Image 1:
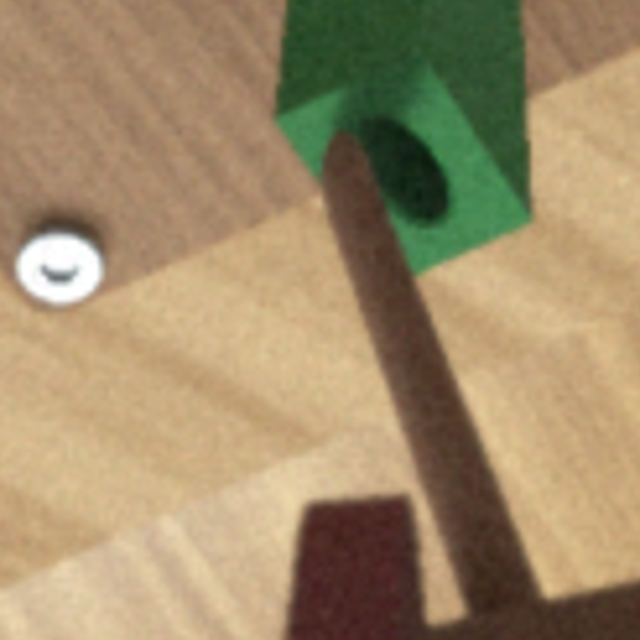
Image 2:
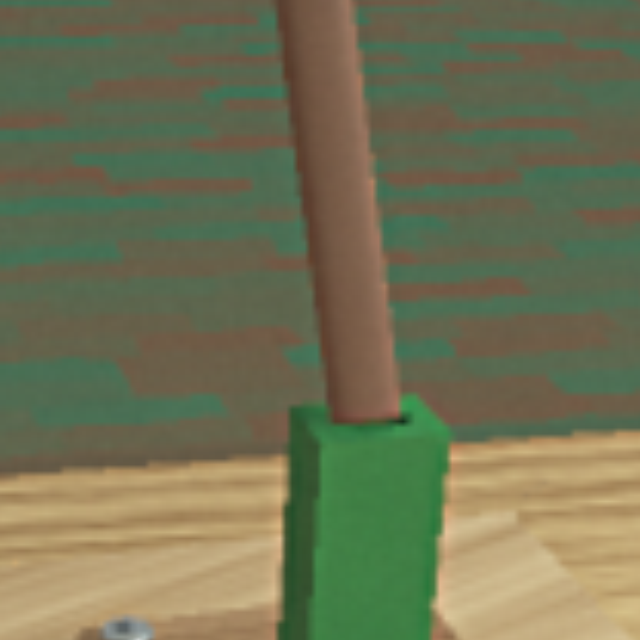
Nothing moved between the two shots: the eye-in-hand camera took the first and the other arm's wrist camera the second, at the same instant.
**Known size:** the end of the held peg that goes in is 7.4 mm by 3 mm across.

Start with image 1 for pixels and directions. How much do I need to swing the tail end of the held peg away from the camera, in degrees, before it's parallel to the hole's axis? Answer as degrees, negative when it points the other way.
13
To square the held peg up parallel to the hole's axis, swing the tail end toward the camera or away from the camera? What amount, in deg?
13° away
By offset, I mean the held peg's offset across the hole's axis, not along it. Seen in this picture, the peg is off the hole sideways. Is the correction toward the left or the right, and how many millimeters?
Toward the right, 4 mm
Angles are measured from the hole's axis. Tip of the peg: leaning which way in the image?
Left
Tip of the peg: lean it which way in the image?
Right
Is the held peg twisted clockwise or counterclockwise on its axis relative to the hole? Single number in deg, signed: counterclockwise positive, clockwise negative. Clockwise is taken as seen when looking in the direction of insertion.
-24
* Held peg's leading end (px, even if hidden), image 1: (345, 185)
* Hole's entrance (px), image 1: (405, 172)
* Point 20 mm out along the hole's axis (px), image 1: (399, 389)
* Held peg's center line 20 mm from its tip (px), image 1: (400, 329)
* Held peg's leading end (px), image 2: (366, 420)
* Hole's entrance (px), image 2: (370, 419)
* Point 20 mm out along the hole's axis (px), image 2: (384, 229)
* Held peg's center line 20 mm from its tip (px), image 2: (340, 219)
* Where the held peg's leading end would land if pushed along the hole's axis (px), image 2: (365, 432)
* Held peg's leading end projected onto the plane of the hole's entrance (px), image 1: (346, 172)
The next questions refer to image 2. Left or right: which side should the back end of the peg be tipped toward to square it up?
Right
